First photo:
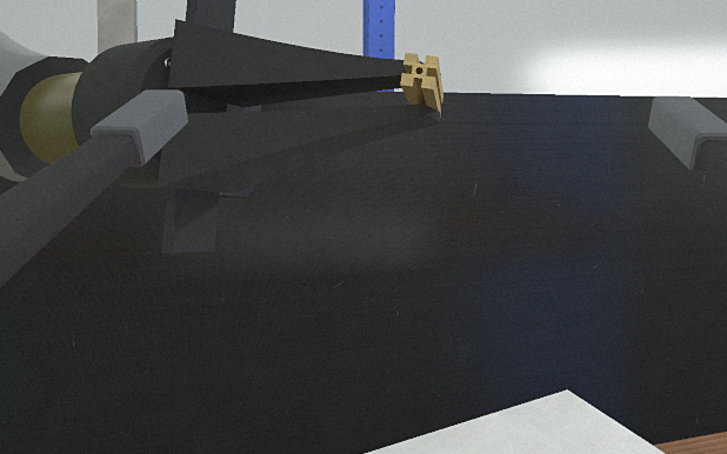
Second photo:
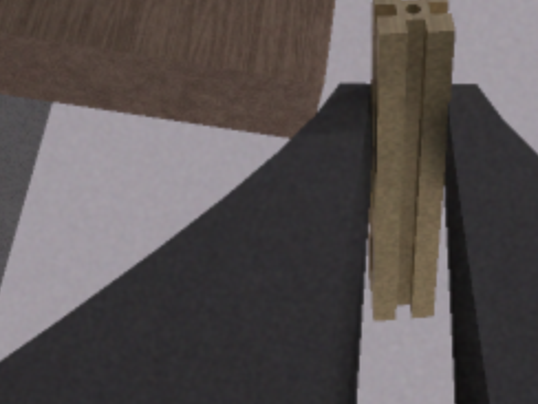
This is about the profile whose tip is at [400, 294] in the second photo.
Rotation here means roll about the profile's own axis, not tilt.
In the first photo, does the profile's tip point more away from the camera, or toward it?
Toward
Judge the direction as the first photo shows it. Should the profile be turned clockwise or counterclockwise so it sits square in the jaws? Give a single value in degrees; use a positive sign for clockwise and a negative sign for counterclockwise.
-7
